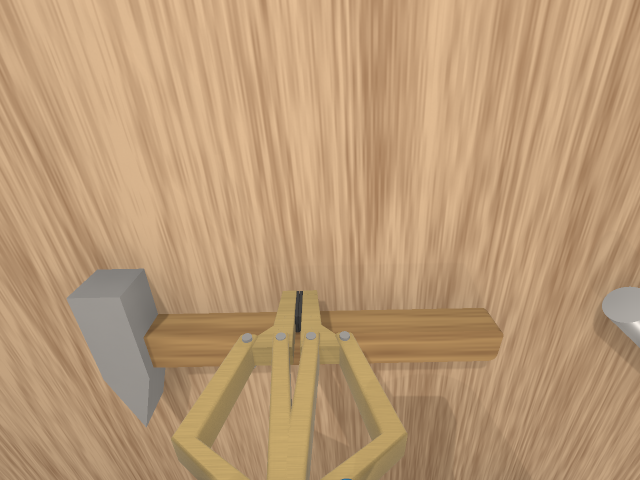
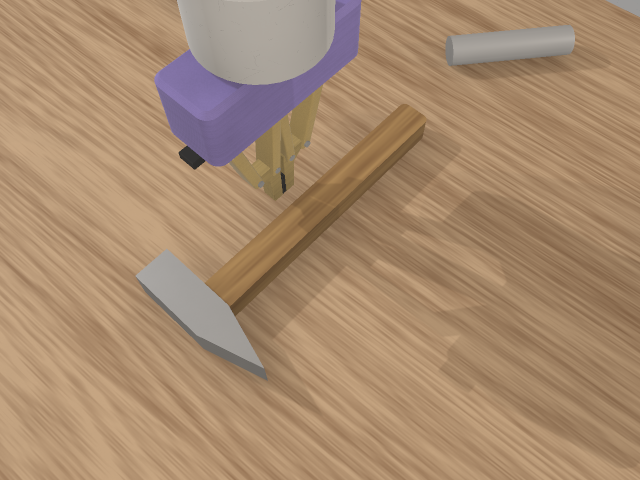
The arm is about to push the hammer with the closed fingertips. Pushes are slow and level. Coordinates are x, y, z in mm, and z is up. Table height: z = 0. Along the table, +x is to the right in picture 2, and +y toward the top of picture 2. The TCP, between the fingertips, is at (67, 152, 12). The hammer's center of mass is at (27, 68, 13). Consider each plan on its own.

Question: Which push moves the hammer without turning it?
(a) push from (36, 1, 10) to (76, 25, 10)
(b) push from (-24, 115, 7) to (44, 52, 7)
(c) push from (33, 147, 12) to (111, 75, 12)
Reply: (b)

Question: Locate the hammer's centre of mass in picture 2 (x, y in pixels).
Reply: (213, 297)
